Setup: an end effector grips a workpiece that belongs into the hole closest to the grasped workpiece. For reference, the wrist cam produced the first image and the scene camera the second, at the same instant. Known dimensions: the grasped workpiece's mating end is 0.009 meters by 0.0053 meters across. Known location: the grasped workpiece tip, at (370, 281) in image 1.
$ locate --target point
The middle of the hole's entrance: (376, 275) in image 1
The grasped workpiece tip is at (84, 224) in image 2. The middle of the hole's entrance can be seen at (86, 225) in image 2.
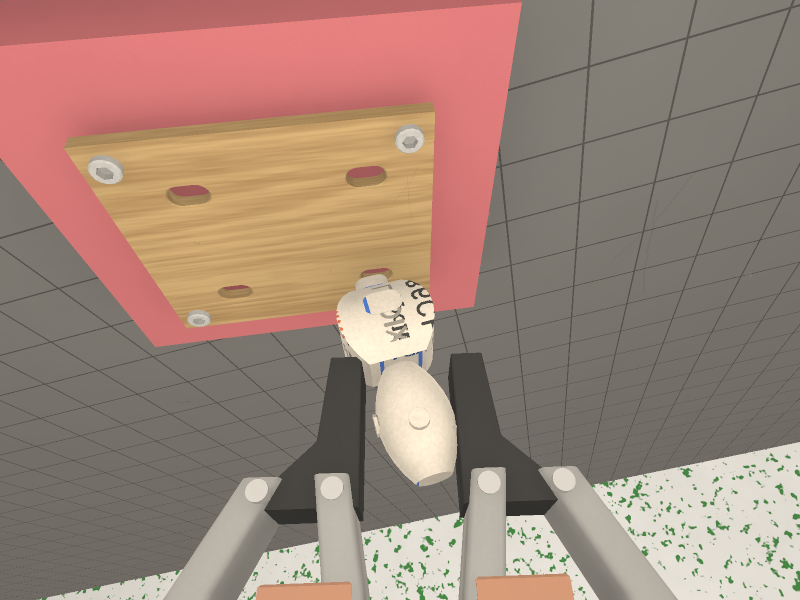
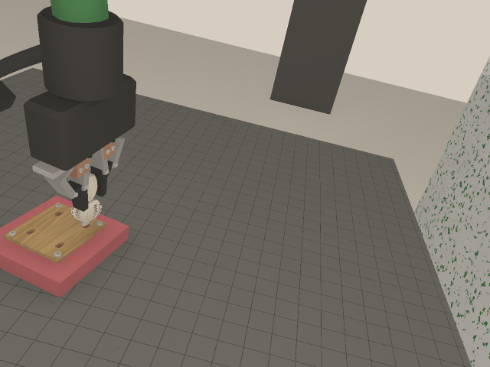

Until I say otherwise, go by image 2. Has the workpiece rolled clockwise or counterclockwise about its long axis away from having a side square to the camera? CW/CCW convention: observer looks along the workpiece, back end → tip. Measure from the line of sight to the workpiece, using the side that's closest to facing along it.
clockwise

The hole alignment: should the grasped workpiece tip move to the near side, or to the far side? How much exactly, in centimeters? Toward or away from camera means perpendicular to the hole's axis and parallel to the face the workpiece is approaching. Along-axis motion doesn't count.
far side, 0.10 cm

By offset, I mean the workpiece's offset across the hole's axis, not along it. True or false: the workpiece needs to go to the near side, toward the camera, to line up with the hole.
False

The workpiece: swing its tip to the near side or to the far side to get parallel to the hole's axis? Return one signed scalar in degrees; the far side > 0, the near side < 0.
+7

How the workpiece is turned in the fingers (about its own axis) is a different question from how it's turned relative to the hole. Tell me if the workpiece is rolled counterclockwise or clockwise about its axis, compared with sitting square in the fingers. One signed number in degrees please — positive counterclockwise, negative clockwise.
0
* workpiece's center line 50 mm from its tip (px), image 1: (424, 448)
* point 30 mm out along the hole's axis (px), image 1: (389, 368)
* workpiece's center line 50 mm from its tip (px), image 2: (90, 181)
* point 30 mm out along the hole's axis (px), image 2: (87, 202)
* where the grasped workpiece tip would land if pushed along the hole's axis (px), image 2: (84, 225)
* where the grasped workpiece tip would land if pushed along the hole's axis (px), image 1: (369, 274)
